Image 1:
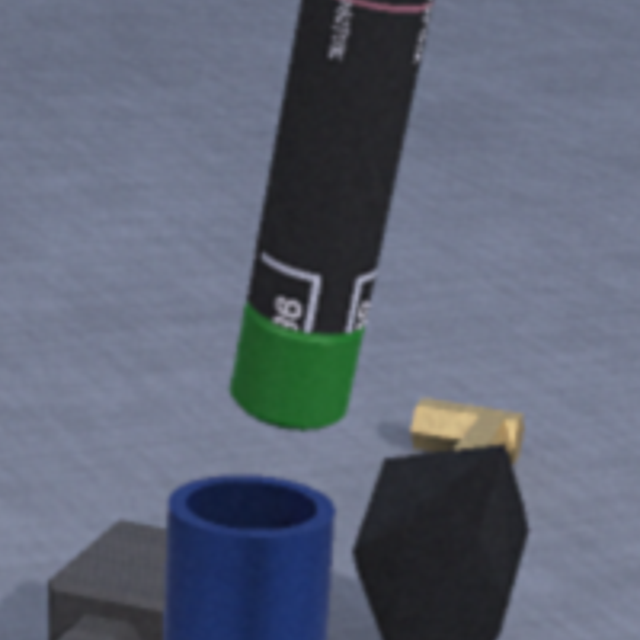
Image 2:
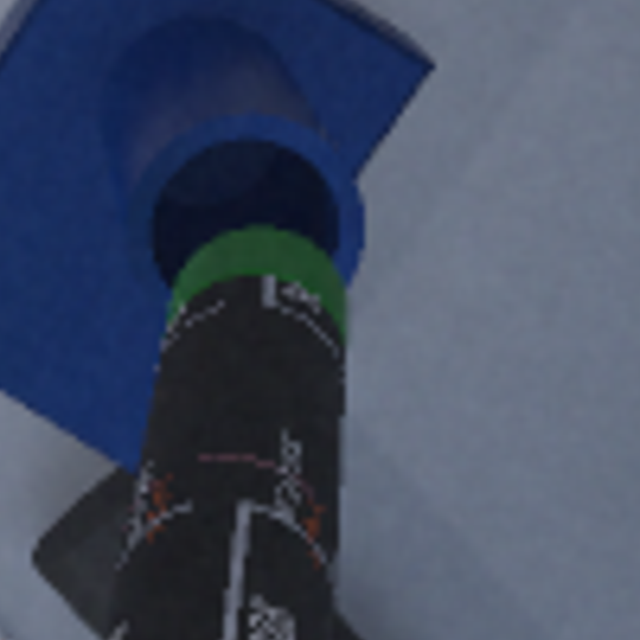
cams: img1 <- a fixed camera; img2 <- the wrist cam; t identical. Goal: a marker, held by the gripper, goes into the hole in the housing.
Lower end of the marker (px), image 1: (286, 407)
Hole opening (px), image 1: (251, 505)
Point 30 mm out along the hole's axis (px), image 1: (265, 218)
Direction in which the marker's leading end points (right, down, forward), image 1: [-0.22, 0.84, 0.50]
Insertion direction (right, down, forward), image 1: [-0.09, 0.90, 0.43]
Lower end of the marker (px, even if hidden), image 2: (259, 306)
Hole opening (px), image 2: (245, 231)
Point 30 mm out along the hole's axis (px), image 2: (283, 326)
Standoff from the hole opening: 10 mm
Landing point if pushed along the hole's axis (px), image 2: (247, 274)
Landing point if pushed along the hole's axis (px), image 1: (281, 503)

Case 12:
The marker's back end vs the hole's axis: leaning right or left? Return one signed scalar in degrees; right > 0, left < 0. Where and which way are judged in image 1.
7

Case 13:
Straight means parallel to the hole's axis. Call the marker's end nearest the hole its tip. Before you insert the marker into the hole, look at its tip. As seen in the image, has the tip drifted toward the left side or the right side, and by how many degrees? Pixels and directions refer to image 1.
The left side, 7 degrees

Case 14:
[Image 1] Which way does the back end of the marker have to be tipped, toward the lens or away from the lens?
Away from the lens

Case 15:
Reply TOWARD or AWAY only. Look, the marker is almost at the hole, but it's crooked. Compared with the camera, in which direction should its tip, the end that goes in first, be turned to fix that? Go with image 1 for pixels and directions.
TOWARD

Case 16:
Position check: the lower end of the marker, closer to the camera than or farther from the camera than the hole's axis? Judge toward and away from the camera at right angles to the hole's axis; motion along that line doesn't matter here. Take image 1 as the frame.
Farther

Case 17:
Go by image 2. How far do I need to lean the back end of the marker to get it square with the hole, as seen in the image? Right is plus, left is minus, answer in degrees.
7°

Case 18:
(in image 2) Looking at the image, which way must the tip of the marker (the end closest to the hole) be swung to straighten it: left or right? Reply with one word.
left
